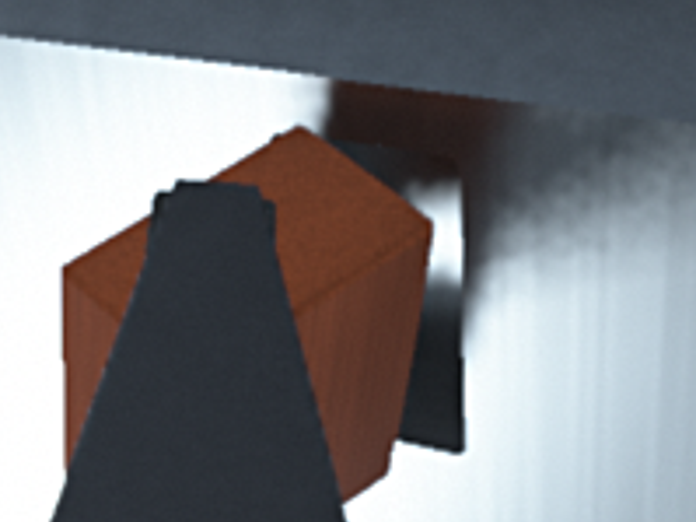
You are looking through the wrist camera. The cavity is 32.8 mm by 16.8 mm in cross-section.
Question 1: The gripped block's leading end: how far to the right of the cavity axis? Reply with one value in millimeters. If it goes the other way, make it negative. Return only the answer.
-1.3
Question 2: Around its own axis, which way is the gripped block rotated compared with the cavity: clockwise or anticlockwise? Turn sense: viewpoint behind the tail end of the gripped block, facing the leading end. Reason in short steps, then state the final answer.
Across its leading end, its midline runs from (289, 258) to (411, 354)
Matched to the cavity, that would run from (289, 272) to (412, 340)
So it's rolled about 13° clockwise
So: Clockwise
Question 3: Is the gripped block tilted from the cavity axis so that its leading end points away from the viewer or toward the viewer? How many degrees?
11 deg toward
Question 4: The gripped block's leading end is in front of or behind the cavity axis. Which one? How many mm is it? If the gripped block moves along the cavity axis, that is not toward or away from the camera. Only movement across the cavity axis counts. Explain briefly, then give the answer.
Leading end at (349, 305), cavity at (370, 300)
Gap along the axis ≈ 4.2 mm
Pushed straight in, it lands at (367, 277)
Its miss has a component of 18.1 px toward the viewer
Scale that way ≈ 8.42 px/mm
Offset = 18.1 / 8.42 = 2.1 mm
So: 2.1 mm in front
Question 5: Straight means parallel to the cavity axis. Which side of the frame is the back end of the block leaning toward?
Left
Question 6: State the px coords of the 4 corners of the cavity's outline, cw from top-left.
(266, 130), (458, 157), (467, 458), (296, 421)
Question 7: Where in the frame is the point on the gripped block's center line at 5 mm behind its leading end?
(306, 333)
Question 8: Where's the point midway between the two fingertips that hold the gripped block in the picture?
(184, 411)
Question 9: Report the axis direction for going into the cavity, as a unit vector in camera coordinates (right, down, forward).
[0.50, -0.64, 0.57]
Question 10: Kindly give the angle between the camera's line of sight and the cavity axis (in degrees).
44
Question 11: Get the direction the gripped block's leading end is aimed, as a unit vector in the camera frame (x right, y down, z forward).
[0.80, -0.50, 0.34]
